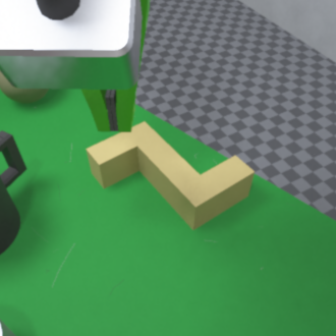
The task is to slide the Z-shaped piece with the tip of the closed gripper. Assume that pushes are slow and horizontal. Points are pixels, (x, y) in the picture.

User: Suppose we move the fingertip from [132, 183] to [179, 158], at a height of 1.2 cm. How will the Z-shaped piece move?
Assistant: It slides, and turns clockwise by about 35° (seen from above).
